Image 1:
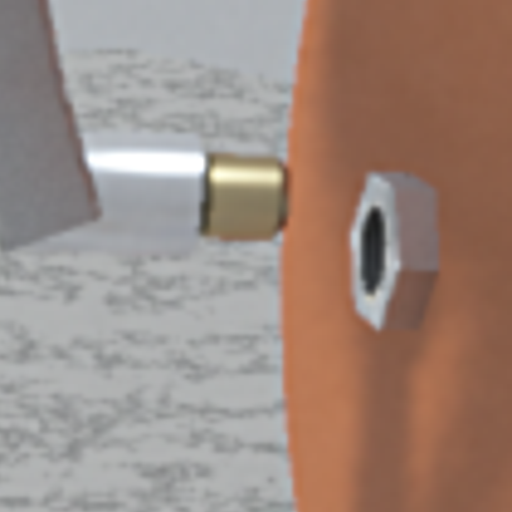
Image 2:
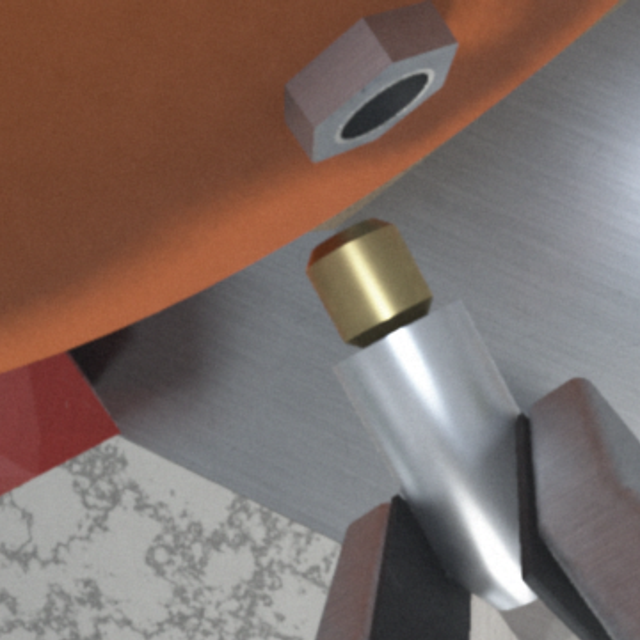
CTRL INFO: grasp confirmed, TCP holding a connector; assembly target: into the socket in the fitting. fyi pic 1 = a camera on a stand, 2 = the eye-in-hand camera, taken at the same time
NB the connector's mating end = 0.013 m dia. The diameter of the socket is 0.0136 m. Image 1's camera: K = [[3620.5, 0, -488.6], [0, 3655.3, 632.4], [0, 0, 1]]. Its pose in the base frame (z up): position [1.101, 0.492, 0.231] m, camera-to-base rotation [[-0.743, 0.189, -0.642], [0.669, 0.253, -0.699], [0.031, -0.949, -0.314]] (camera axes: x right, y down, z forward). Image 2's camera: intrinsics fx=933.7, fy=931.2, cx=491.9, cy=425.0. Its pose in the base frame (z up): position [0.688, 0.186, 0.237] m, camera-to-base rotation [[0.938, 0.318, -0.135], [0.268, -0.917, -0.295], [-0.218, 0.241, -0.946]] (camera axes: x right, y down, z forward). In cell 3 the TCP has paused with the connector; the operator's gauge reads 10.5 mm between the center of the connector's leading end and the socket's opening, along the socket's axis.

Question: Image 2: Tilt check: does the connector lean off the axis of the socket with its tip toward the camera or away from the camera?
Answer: toward
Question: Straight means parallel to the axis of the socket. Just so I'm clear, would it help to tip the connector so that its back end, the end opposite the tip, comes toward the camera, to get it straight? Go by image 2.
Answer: Yes
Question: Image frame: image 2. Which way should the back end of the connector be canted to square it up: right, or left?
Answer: It should be canted right.
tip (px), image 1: [286, 199]
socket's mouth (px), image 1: [373, 251]
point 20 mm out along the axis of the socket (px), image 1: [241, 248]
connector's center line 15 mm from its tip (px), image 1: [186, 195]
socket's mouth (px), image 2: [384, 106]
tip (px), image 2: [343, 235]
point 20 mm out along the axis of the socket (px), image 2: [473, 238]
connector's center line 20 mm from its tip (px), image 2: [418, 373]
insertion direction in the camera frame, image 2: [-0.56, -0.82, -0.08]
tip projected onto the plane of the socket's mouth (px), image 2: [295, 165]
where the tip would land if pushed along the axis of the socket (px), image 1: [353, 200]
